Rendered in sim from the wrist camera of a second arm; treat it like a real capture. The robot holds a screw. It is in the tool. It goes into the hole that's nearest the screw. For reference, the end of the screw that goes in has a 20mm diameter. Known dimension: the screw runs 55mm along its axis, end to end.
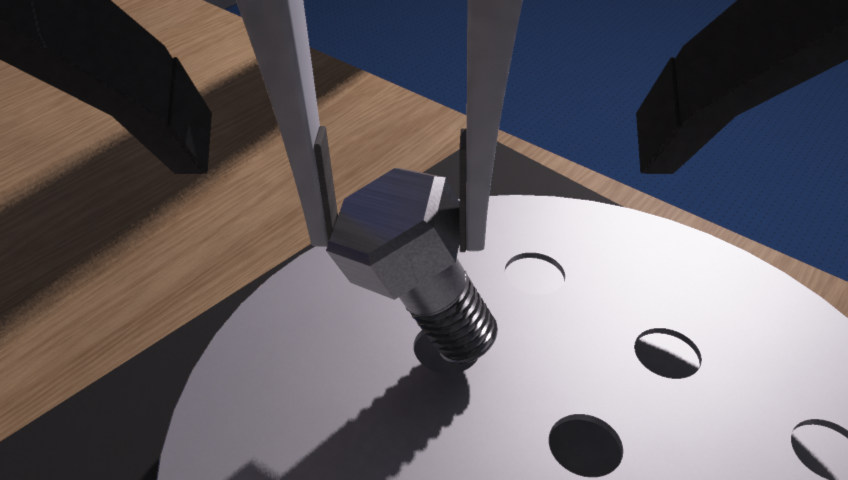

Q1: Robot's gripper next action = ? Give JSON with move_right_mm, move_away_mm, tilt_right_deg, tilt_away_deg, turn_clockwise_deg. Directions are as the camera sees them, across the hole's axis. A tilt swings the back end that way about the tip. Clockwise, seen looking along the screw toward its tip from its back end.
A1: {"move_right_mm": -6.1, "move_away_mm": 1.5, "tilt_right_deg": 28, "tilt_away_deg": 4, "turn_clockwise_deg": 0}

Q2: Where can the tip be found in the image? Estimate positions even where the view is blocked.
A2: (468, 338)

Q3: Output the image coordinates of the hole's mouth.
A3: (446, 347)

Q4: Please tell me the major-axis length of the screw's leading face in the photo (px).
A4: 61 px

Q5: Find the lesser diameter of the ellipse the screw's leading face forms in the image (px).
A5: 43 px

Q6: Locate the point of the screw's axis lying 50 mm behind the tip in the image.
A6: (391, 223)

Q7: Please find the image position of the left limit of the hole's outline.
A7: (413, 343)

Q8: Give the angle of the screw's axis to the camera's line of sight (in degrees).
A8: 45°

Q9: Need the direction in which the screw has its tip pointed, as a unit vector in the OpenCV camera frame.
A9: [0.43, 0.67, 0.61]

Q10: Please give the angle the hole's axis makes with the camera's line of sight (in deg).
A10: 41°

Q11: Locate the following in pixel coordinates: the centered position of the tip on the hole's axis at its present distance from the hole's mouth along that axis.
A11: (448, 332)

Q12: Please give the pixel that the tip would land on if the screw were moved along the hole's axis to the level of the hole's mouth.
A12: (466, 353)
